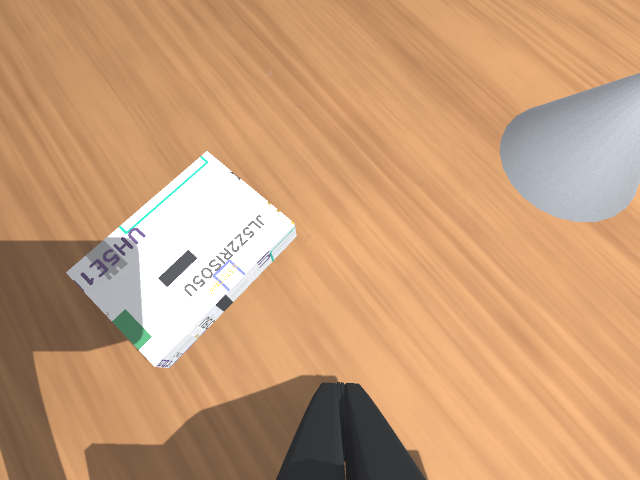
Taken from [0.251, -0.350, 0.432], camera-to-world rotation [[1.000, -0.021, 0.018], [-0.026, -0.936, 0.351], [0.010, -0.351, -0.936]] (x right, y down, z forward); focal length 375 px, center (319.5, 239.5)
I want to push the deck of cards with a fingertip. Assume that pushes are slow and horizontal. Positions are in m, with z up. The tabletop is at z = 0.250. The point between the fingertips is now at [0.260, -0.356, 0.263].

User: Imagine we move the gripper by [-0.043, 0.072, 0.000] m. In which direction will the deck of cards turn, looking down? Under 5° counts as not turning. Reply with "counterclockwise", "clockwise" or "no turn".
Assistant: counterclockwise
